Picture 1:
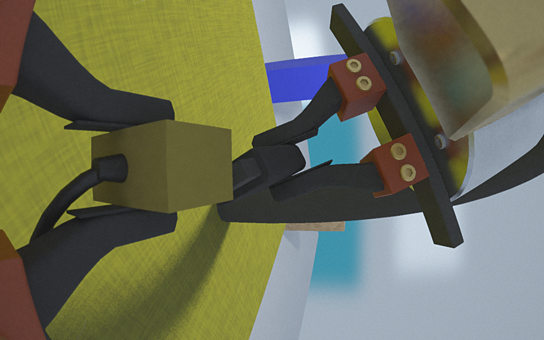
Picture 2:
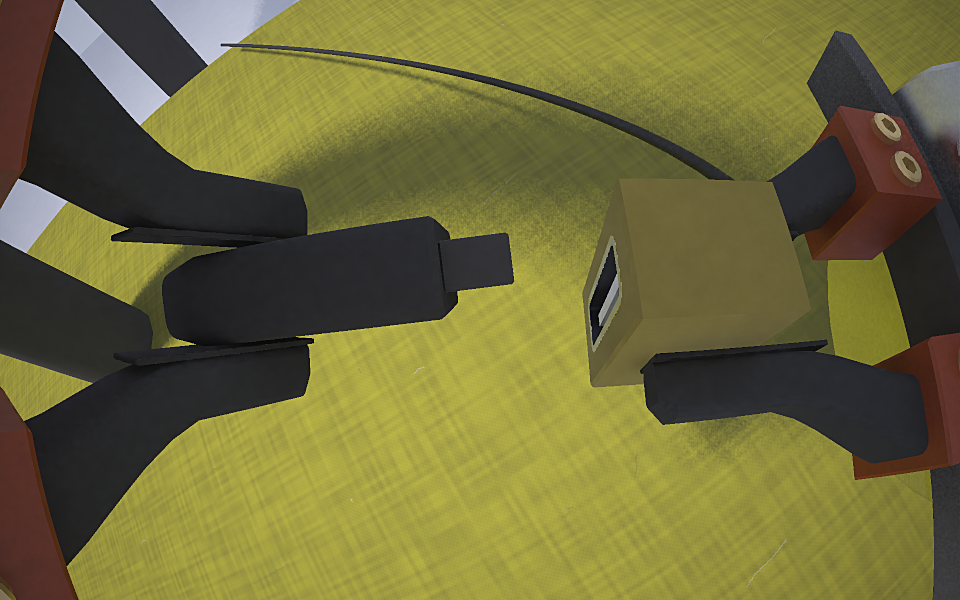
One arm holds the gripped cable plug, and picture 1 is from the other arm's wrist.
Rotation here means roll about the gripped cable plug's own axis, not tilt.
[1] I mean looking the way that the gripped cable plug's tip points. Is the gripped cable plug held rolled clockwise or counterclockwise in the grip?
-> clockwise

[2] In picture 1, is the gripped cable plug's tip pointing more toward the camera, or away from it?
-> toward
